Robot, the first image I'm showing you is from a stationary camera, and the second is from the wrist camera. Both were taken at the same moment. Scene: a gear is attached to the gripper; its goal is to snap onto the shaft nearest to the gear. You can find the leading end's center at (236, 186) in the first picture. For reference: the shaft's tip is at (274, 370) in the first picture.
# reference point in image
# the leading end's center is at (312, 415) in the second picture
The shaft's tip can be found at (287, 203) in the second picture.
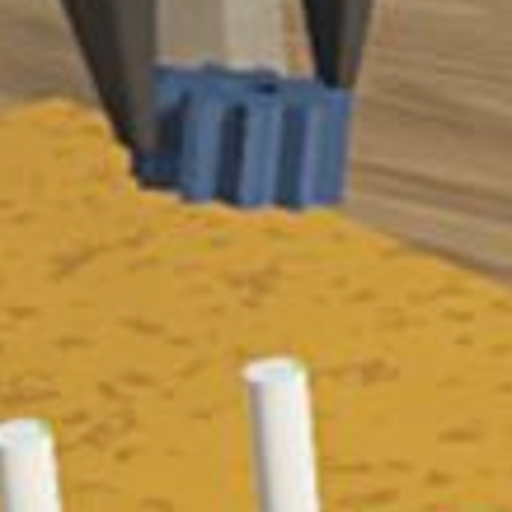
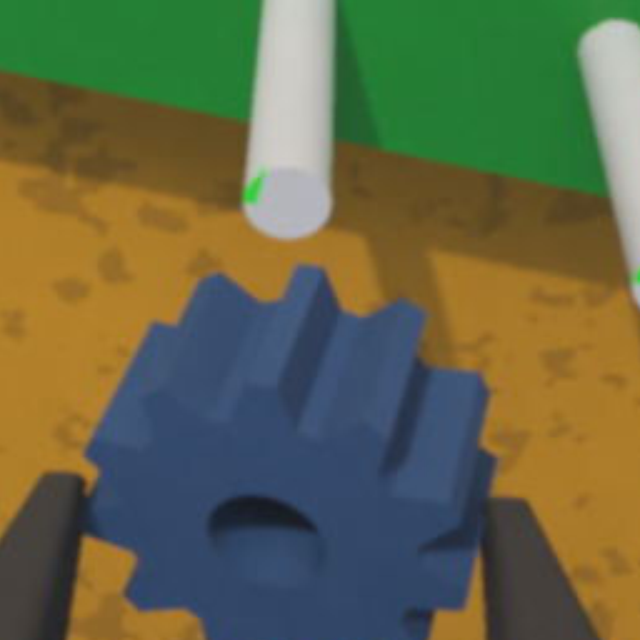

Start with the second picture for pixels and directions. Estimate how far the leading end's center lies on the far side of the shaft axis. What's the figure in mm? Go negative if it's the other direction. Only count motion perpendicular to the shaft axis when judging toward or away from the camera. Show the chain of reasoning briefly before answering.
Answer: The second picture: leading end at (312, 415), shaft at (287, 203)
The first picture: leading end at (236, 186), shaft at (274, 370)
Let g be the gap along the axis, d the offset away from the second picture's camera, and s the offset to the right in the second picture
s ≈ 3.6 mm
In the second picture it looks 19.8 mm out along the axis: 0.58 g + 0.82 d - 0.01 s = 19.8
In the first picture it looks 30.2 mm out along the axis: 0.92 g + 0.33 d - 0.21 s = 30.2
Solving: g = 33.5 mm, d = 0.5 mm
Final answer: +0.5
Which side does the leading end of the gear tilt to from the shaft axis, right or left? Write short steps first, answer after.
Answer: Leading end at (312, 415)
10 mm back along its center line: (285, 487)
If it were straight, that would be at (310, 491)
The difference has a component of 24.4 px left
At about 11.22 px/mm, that's 24.4 / 11.22 = 2.2 mm
Its rear end leans asin(2.2 / 10) = 13° that way, so its leading end points right
Final answer: Right
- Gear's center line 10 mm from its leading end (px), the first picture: (242, 126)
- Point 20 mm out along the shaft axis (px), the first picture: (264, 258)
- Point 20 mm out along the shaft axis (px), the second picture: (280, 316)
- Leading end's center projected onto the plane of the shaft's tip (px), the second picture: (319, 210)
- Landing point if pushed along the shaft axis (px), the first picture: (254, 375)
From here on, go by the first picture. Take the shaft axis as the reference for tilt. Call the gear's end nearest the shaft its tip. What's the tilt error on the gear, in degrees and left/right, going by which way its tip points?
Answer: 11° left
